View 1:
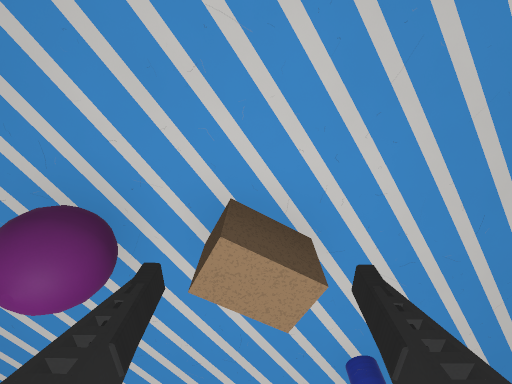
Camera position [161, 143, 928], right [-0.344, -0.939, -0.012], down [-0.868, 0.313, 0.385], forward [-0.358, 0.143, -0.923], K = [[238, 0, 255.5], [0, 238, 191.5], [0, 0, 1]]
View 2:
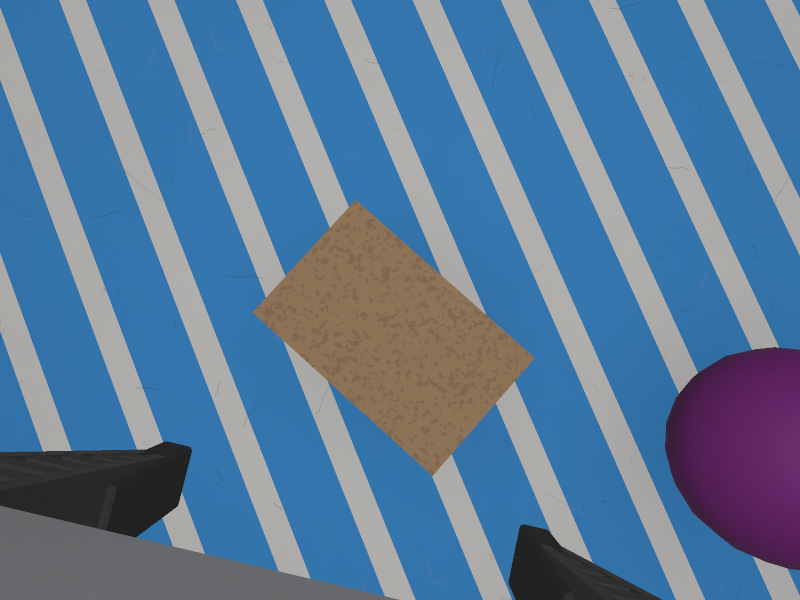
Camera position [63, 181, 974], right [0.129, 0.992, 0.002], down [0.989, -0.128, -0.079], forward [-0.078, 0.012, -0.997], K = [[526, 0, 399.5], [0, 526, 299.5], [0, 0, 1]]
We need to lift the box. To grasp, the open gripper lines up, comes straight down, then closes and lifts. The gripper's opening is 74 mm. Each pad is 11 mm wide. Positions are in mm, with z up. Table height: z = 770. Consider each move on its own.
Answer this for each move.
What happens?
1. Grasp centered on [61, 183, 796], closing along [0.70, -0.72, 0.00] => It's held firmly, and lifts cleanly.
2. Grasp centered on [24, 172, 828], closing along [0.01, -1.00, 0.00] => The fingers miss it, and close on air.
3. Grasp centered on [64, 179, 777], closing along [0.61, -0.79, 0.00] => It's held firmly, and lifts cleanly.
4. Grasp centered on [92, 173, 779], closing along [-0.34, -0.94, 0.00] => It slips out as the fingers close.
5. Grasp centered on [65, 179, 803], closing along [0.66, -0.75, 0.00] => It's held firmly, and lifts cleanly.
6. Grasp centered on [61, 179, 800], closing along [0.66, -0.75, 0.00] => It's held firmly, and lifts cleanly.
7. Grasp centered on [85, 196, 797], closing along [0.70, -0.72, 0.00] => It's held firmly, and lifts cleanly.
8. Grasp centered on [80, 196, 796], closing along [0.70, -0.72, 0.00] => It's held firmly, and lifts cleanly.
